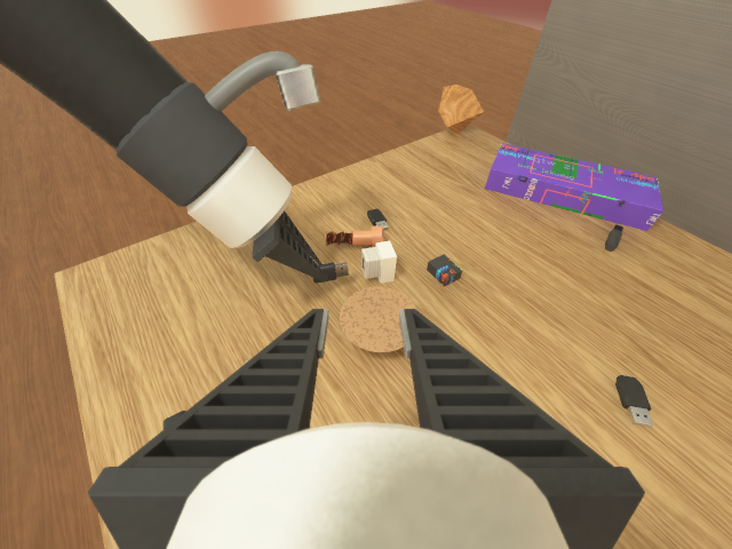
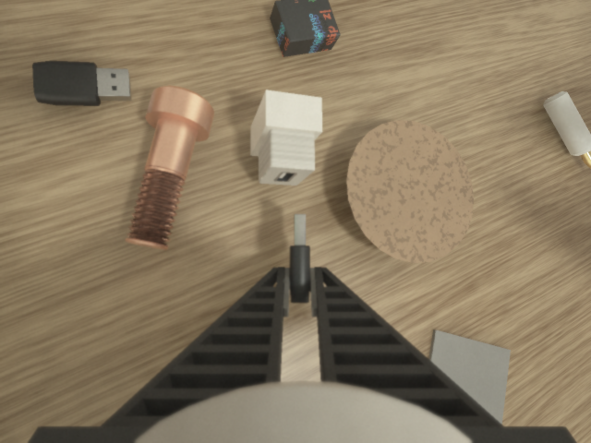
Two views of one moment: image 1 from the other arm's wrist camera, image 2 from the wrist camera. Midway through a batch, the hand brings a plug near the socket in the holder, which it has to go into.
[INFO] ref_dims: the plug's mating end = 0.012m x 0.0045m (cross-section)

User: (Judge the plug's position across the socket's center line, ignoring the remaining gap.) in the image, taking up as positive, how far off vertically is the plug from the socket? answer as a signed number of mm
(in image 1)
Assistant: -1.7 mm
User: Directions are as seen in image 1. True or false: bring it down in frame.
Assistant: False
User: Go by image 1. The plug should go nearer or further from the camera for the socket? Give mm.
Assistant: Further, 5.7 mm.
